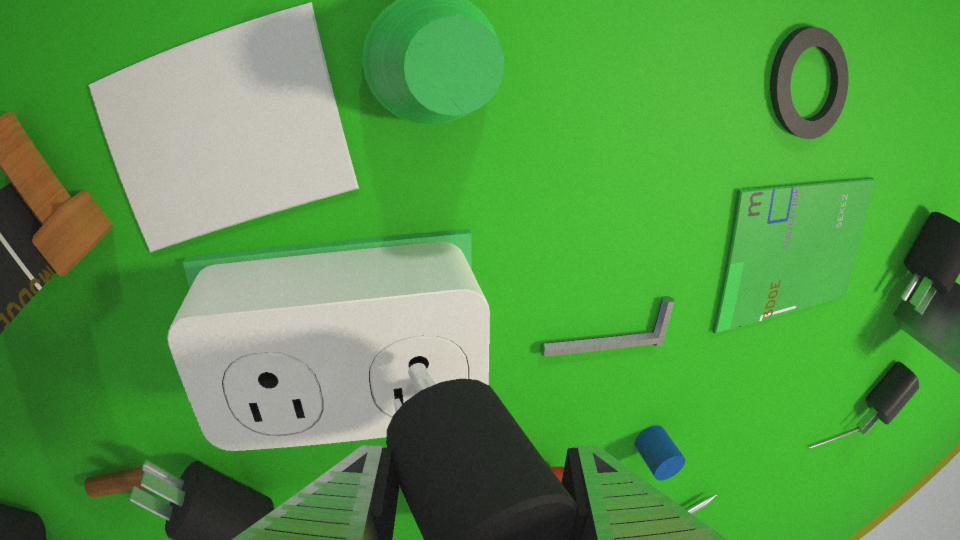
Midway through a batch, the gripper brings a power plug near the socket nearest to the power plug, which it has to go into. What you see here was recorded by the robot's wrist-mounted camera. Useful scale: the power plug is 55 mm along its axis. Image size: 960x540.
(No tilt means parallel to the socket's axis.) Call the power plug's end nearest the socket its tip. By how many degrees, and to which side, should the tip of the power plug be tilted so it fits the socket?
11° to the right
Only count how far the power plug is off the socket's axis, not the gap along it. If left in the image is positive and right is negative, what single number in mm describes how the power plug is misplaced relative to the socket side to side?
+0.8 mm
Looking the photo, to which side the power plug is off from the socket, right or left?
Left
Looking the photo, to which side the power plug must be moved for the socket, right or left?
Right
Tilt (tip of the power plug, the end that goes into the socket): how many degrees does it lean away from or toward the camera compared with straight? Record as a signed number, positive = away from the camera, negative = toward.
-4°
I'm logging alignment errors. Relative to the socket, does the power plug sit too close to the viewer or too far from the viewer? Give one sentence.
It sits too close to the viewer.
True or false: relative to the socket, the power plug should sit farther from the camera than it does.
True
